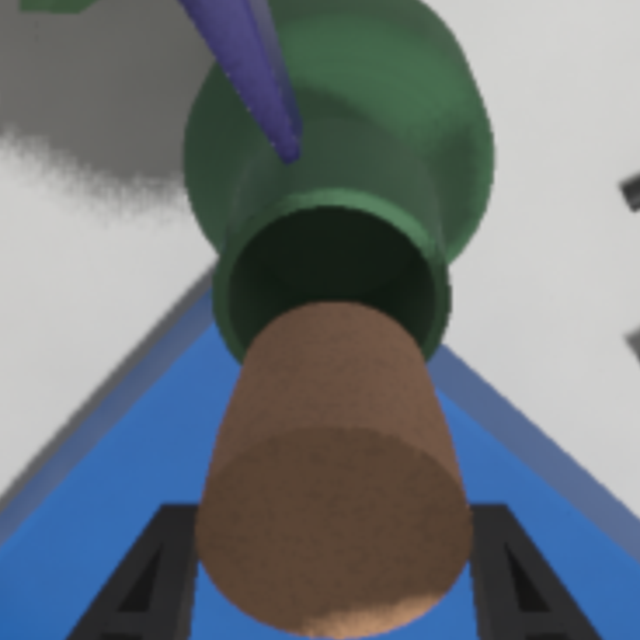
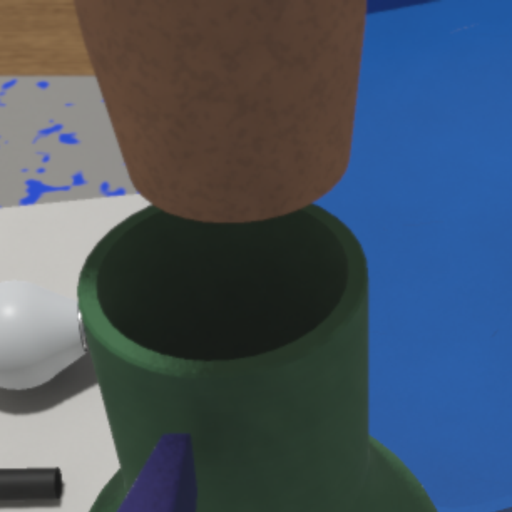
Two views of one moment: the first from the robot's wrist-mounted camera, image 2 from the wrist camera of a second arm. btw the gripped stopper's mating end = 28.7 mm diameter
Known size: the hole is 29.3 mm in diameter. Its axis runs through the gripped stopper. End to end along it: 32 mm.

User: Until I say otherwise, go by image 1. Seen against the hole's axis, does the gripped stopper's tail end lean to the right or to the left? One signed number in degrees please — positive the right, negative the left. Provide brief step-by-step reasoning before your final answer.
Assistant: Leading end at [333, 385]
30 mm back along its center line: [333, 527]
If it were straight, that would be at [328, 521]
The difference has a component of 5.8 px to the right
At about 9.02 px/mm, that's 5.8 / 9.02 = 0.6 mm
Its tail end leans asin(0.6 / 30) = 1° that way, so its leading end points to the left
Answer: 1

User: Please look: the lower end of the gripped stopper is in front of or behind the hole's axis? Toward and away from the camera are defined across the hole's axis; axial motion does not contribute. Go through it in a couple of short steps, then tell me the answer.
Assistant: Image 1: leading end at [333, 385], hole at [331, 302]
Image 2: leading end at [239, 157], hole at [222, 272]
Let g be the gap along the axis, d the offset away from image 1's camera, and s the offset to the right in image 1
s ≈ 0.8 mm
In image 1 it looks 10.9 mm out along the axis: 0.44 g + 0.9 d - 0.01 s = 10.9
In image 2 it looks 12.5 mm out along the axis: 0.77 g + 0.49 d + 0.41 s = 12.5
Solving: g = 11.8 mm, d = 6.4 mm
Answer: Behind

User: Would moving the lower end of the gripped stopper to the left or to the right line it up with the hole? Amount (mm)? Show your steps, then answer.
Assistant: Leading end at [333, 385], hole at [331, 302]
Gap along the axis ≈ 11.7 mm
Pushed straight in, it lands at [335, 343]
Its miss has a component of 6.0 px to the right
Scale that way ≈ 7.09 px/mm
Offset = 6.0 / 7.09 = 0.8 mm
Answer: 0.8 mm left

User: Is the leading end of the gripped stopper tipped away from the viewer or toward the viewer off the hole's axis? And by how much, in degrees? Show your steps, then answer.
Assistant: Leading end at [333, 385]
30 mm back along its center line: [333, 527]
If it were straight, that would be at [328, 521]
The difference has a component of 5.7 px away from the viewer
At about 7.17 px/mm, that's 5.7 / 7.17 = 0.8 mm
Its tail end leans asin(0.8 / 30) = 2° that way, so its leading end points toward the viewer
Answer: 2 deg toward

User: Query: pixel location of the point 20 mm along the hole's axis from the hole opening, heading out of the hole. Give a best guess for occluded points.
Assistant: [327, 373]

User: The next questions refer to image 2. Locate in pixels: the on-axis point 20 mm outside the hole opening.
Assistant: [203, 123]

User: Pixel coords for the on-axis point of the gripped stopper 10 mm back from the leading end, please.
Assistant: [230, 75]

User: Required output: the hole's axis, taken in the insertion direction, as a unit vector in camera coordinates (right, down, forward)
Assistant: [0.02, 0.68, 0.73]

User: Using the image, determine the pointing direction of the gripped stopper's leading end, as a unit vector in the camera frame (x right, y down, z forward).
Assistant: [0.03, 0.71, 0.71]

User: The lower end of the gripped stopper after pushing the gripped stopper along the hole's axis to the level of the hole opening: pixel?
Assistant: [247, 239]
